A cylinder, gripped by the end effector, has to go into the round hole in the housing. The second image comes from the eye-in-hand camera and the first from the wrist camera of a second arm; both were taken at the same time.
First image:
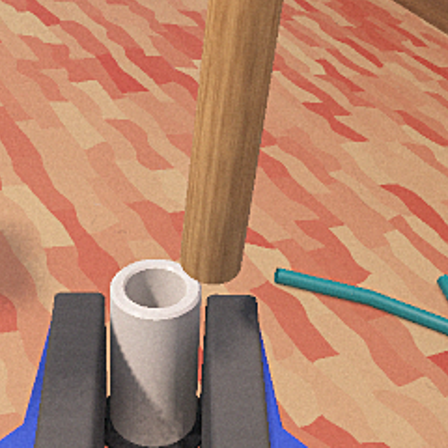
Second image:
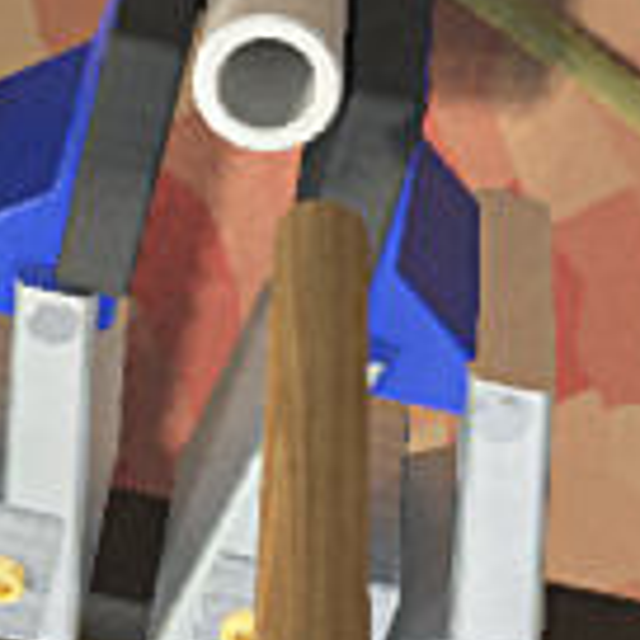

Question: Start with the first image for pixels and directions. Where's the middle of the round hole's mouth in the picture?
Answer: [156, 285]
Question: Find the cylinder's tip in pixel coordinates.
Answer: [210, 260]
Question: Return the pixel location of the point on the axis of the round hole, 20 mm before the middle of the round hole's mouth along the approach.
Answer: [159, 149]
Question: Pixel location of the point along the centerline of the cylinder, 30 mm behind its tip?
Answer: [239, 47]
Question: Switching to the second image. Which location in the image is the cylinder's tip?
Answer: [320, 237]
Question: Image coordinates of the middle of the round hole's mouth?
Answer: [267, 85]
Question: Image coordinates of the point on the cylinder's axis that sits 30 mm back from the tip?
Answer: [314, 517]
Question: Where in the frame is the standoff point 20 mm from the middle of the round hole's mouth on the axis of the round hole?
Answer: [254, 200]
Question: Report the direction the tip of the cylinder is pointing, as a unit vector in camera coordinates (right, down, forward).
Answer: [-0.02, -0.52, 0.85]
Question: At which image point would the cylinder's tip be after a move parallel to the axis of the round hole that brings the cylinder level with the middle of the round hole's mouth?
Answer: [323, 182]
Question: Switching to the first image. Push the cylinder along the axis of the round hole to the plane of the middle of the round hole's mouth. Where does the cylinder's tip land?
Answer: [207, 325]
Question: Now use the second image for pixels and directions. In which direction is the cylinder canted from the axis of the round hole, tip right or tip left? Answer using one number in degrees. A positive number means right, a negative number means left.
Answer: -1
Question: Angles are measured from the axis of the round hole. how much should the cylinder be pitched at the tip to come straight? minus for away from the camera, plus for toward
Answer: -10°
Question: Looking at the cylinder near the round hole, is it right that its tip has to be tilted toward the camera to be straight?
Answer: No
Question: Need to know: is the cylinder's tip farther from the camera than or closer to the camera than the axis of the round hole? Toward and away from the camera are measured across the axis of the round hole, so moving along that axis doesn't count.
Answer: Farther
